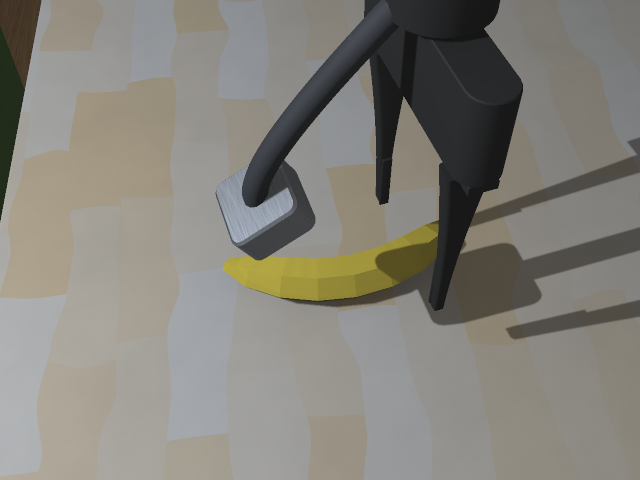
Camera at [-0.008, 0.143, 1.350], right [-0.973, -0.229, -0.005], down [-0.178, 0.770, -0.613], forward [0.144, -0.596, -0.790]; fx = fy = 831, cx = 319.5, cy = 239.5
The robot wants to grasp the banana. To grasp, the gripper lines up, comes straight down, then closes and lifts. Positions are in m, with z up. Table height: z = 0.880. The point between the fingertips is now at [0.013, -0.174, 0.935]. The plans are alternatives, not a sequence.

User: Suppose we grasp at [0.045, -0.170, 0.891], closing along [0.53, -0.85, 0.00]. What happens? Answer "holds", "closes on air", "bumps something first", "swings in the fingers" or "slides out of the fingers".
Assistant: holds

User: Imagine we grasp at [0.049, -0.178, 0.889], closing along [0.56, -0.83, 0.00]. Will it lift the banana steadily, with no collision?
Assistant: Yes
